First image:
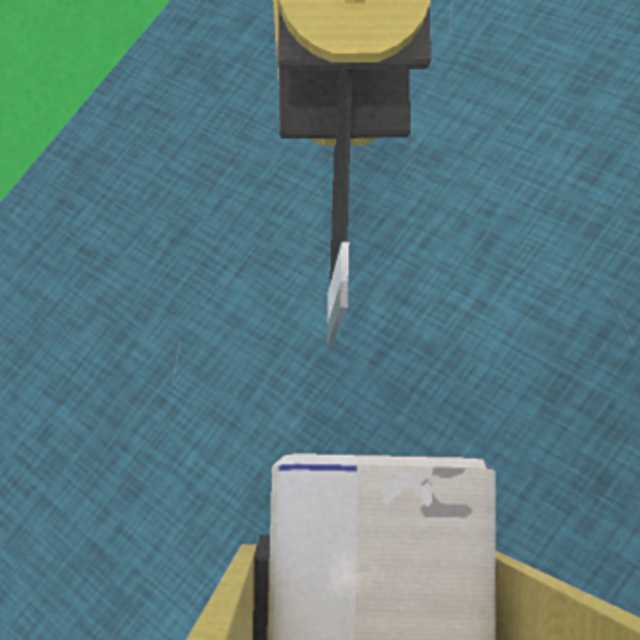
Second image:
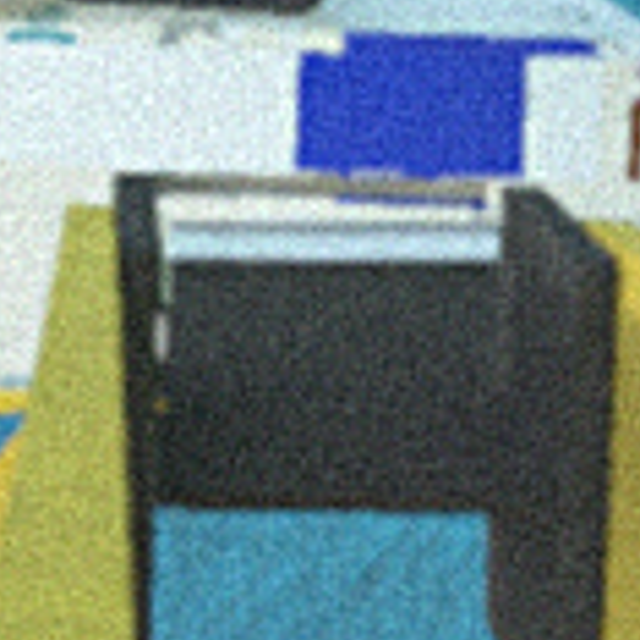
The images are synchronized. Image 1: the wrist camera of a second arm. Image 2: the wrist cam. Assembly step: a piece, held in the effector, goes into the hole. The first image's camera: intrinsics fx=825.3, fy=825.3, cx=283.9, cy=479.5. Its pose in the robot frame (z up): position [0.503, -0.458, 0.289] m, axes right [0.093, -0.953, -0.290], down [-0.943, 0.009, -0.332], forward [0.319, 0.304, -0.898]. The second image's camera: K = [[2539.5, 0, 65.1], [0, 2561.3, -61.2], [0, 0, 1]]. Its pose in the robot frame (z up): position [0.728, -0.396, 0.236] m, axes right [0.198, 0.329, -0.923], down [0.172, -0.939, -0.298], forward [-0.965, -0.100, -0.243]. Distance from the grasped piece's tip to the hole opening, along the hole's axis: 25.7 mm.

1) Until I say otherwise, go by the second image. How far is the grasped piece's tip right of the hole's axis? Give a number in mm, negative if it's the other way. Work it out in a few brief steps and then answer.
Leading end at (358, 228), hole at (321, 188)
Gap along the axis ≈ 25.7 mm
Pushed straight in, it lands at (325, 157)
Its miss has a component of 3.6 px right
Scale that way ≈ 13.02 px/mm
Offset = 3.6 / 13.02 = 0.3 mm
=> 0.3

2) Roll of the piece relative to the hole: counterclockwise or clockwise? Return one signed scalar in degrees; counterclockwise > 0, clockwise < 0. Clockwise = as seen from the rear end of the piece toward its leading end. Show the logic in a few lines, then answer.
Across its leading end, its midline runs from (170, 227) to (547, 230)
Matched to the hole, that would run from (170, 221) to (547, 236)
So it's rolled about 2° counterclockwise
=> 2

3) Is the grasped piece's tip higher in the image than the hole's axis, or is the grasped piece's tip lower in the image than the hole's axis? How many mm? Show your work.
Leading end at (358, 228), hole at (321, 188)
Gap along the axis ≈ 25.7 mm
Pushed straight in, it lands at (325, 157)
Its miss has a component of 31.9 px up in the image
Scale that way ≈ 12.93 px/mm
Offset = 31.9 / 12.93 = 2.5 mm
=> higher, 2.5 mm

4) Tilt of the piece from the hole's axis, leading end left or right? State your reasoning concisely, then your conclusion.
Leading end at (358, 228)
50 mm back along its center line: (423, 463)
If it were straight, that would be at (462, 456)
The difference has a component of 38.6 px left
At about 21.21 px/mm, that's 38.6 / 21.21 = 1.8 mm
Its rear end leans asin(1.8 / 50) = 2° that way, so its leading end points right
=> right
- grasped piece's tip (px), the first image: (336, 328)
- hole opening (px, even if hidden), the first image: (348, 481)
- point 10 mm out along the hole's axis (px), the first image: (349, 420)
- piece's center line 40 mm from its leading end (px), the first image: (342, 97)
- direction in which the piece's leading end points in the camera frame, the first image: [-0.03, 1.00, -0.07]
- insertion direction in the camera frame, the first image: [-0.02, 0.99, -0.11]
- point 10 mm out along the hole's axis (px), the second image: (332, 216)
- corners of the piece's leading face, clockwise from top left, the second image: (170, 219), (547, 222), (547, 238), (170, 235)
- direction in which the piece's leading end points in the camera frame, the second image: [0.05, -0.11, 0.99]
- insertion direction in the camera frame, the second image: [0.02, -0.10, 0.99]
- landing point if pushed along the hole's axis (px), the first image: (333, 481)

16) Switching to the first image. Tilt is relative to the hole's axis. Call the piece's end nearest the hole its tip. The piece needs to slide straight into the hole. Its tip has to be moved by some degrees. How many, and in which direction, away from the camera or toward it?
2 degrees, toward the camera.

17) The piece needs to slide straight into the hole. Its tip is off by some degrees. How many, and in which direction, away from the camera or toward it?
2 degrees, away from the camera.
